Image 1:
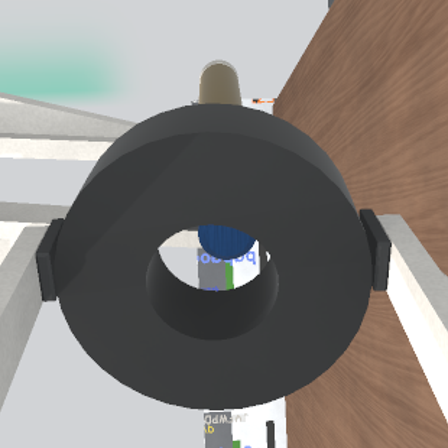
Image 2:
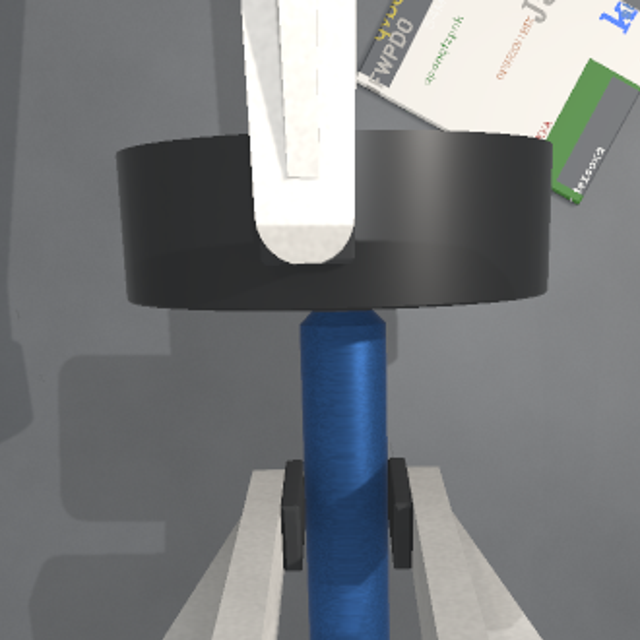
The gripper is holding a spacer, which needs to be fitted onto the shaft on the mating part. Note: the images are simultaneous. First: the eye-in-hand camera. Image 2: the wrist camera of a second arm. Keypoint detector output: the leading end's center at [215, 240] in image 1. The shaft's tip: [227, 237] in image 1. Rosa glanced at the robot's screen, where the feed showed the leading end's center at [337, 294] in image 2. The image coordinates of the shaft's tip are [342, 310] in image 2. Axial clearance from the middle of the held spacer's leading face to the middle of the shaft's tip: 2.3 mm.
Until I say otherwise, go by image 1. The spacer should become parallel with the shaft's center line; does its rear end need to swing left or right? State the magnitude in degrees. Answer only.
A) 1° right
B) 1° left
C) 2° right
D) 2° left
C
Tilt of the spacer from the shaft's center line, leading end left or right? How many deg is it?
Right, 2°
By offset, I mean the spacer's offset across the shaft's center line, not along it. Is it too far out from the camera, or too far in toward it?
Too far in toward the camera, 1 mm.
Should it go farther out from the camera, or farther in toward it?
Farther out from the camera, 1 mm.
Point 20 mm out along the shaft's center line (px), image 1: [230, 286]
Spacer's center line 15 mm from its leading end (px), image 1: [212, 276]
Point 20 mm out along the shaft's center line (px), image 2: [339, 160]
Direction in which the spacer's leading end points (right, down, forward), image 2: [0.02, 0.97, 0.25]
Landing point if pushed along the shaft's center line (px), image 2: [337, 311]
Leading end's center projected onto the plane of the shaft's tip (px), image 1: [215, 235]
